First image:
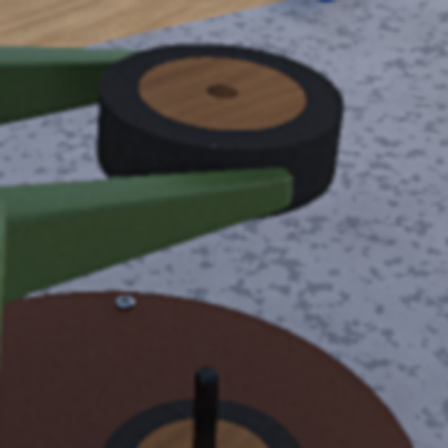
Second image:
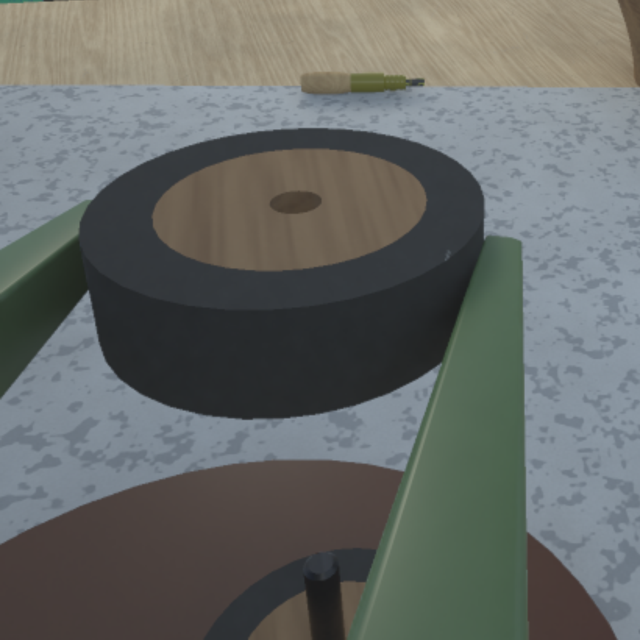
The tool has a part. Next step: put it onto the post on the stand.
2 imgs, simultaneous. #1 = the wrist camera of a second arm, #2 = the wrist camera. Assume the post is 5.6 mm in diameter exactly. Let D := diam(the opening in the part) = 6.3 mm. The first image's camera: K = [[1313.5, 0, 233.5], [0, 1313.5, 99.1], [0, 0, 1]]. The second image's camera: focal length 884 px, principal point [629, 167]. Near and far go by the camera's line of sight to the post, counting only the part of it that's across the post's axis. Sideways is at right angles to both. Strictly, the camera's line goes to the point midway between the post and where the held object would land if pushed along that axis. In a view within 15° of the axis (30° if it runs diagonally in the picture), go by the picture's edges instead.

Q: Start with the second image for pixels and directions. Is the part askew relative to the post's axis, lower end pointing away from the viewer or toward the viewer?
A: toward
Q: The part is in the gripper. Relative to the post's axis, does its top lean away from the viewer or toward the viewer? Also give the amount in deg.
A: away, 3°
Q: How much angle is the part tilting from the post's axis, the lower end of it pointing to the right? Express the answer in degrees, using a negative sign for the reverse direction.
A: -1
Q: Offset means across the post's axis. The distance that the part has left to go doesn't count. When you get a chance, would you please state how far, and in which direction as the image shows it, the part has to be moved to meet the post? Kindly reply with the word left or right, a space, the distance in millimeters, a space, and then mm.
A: left 1.2 mm
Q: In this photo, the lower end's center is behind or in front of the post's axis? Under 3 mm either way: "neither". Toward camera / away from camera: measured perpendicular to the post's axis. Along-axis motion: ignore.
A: neither
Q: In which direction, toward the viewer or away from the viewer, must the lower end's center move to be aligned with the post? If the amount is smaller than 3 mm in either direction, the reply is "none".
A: none
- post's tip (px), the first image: [207, 372]
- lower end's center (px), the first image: [215, 161]
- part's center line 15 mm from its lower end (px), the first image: [222, 93]
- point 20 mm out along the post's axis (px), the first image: [209, 297]
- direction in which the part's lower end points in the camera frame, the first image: [-0.09, 0.90, 0.43]
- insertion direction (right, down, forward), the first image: [-0.04, 0.89, 0.45]
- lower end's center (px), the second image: [303, 302]
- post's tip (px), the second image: [320, 562]
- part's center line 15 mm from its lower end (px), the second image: [296, 204]
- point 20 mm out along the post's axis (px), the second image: [311, 477]
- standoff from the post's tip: 54.0 mm
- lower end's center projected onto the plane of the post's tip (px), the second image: [328, 565]
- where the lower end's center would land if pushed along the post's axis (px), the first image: [207, 376]
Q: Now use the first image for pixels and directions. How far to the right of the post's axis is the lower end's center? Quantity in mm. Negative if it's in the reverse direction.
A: 0.2
